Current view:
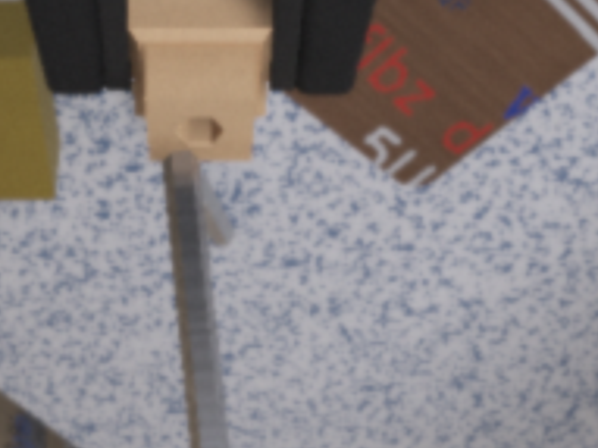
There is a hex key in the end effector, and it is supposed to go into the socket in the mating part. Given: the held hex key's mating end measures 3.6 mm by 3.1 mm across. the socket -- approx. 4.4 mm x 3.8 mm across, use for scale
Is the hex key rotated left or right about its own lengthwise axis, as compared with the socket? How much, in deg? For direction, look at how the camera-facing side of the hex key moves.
Can't tell exactly from this view: somewhere between 12° left and 19° right. A closer look or another angle would help.
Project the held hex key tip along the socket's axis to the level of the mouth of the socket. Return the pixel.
[180, 149]
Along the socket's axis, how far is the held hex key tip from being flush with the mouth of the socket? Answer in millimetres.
1 mm
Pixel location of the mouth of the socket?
[200, 131]
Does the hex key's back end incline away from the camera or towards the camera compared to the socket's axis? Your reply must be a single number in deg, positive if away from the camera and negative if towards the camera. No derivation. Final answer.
2
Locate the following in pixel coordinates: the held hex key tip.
[180, 158]
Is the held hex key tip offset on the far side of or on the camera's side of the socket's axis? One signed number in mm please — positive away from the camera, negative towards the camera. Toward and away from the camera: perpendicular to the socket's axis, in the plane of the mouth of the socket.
3
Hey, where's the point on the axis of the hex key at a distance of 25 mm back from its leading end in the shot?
[205, 406]
